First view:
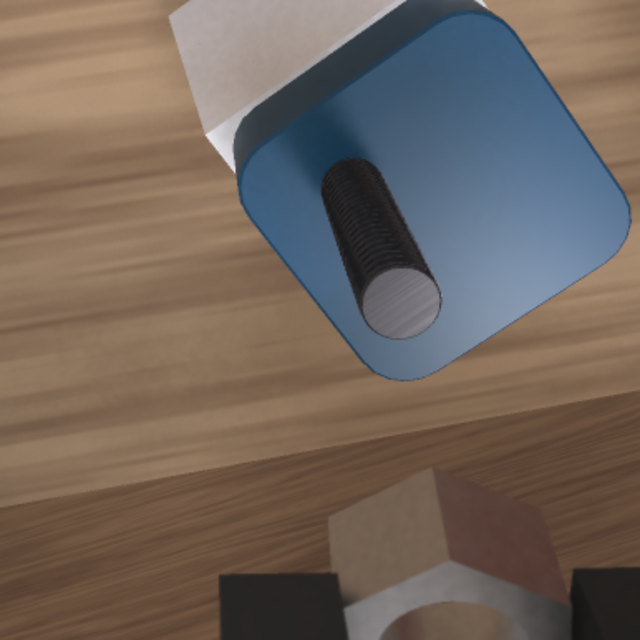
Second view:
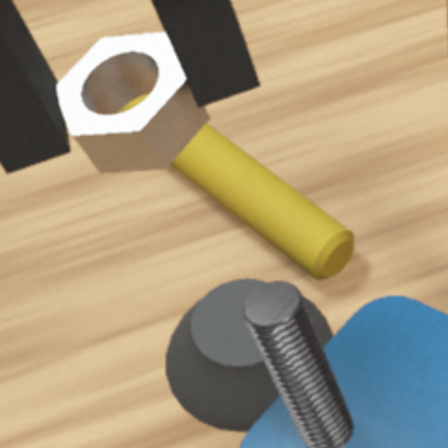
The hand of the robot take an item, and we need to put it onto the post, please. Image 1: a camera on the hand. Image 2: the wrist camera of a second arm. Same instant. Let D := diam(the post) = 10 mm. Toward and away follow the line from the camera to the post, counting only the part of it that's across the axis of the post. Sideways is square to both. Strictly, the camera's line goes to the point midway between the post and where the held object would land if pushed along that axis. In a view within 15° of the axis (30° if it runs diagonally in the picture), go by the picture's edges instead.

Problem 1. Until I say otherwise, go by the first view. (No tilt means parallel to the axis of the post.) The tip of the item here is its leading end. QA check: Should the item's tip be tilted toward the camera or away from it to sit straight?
The tip should be tilted 6.8° away from the camera.
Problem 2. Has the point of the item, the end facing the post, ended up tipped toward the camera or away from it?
Toward the camera
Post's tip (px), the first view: (401, 303)
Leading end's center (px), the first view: (434, 554)
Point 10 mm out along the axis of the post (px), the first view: (420, 348)
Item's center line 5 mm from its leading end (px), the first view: (445, 611)
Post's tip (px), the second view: (271, 302)
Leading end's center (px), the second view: (147, 124)
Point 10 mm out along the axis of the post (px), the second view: (253, 261)
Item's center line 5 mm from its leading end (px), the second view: (131, 100)
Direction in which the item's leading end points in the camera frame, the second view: [0.22, 0.54, 0.81]
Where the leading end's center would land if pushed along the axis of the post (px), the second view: (238, 314)
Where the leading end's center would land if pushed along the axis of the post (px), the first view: (353, 304)
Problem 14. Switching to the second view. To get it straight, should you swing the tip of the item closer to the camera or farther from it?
closer
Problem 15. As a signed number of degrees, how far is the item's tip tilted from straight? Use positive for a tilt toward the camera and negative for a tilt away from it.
-8.2°
